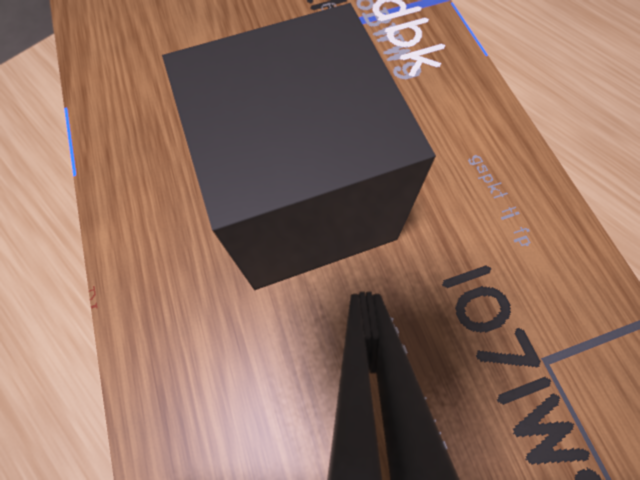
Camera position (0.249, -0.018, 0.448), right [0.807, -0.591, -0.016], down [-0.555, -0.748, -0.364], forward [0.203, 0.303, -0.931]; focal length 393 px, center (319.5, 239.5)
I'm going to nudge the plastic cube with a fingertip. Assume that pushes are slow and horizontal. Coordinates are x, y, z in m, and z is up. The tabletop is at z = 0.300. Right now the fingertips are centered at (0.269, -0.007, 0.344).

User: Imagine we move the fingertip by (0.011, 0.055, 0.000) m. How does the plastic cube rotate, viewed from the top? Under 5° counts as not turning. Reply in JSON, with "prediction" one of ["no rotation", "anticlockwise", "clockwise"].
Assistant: {"prediction": "clockwise"}

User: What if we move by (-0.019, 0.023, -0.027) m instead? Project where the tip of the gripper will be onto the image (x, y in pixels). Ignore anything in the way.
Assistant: (269, 304)

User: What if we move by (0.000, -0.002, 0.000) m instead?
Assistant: (368, 313)

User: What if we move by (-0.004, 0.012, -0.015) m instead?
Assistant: (324, 296)

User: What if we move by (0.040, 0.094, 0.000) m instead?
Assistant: (288, 31)

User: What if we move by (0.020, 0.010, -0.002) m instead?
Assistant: (397, 240)

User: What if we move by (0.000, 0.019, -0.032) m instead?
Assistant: (323, 283)
